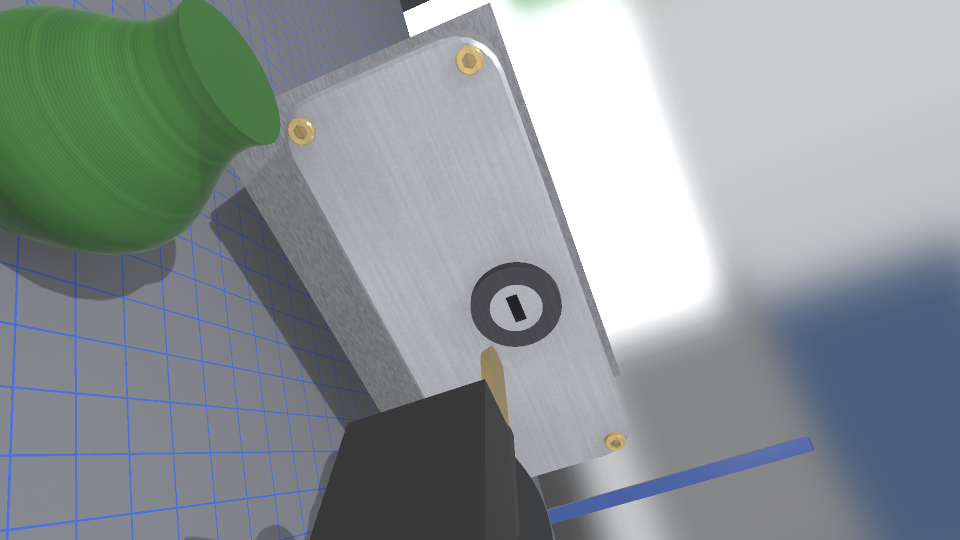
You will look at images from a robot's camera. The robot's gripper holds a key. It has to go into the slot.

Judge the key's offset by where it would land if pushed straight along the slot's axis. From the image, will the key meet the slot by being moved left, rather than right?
No
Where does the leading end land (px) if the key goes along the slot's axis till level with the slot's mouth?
(489, 316)
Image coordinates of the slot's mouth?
(516, 308)
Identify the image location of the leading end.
(490, 350)
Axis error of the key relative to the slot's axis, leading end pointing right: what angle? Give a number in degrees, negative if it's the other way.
-1.4
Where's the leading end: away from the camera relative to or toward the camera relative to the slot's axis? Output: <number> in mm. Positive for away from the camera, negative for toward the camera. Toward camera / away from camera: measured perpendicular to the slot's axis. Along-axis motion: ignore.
1.7
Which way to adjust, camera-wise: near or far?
Near.
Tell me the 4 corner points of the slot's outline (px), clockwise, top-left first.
(505, 297), (516, 293), (526, 318), (515, 322)
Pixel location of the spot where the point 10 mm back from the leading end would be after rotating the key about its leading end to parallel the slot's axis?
(491, 379)
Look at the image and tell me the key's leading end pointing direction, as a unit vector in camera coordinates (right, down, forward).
[-0.03, -0.41, 0.91]
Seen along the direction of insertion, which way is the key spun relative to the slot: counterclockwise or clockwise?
It's spun counterclockwise.
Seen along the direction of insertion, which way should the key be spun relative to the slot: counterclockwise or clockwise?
It should be spun clockwise.
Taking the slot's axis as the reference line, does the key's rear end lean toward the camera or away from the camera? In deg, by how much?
Toward, 1.5 degrees
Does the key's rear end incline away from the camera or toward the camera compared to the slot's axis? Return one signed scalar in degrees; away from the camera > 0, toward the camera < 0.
-1.5
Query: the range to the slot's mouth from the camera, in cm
12.9 cm
